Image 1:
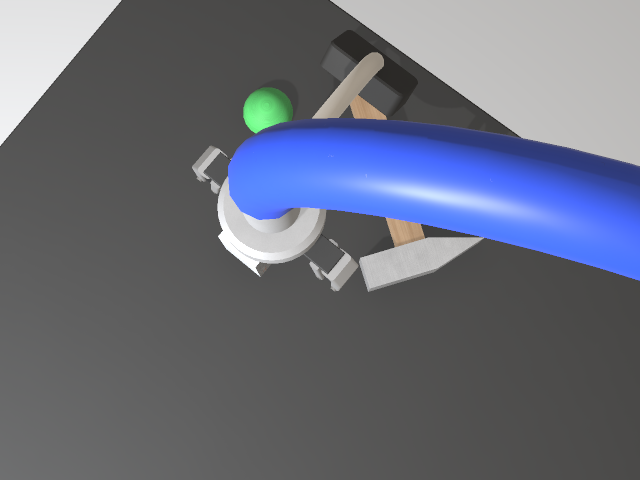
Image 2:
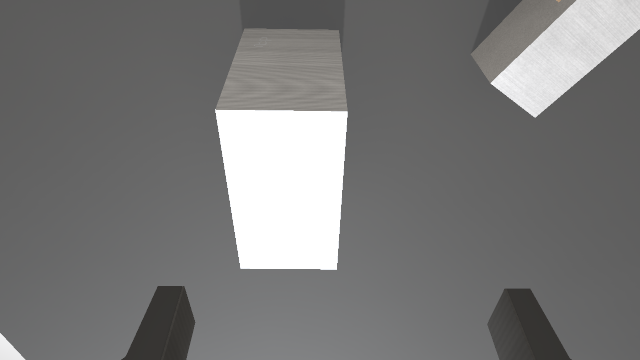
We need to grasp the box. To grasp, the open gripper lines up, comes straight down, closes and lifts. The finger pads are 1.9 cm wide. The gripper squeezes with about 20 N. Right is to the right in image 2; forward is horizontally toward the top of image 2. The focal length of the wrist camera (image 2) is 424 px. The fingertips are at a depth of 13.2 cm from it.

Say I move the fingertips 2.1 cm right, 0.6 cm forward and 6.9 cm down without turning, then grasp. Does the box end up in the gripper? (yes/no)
no

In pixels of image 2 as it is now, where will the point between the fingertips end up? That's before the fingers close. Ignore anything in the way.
[385, 158]
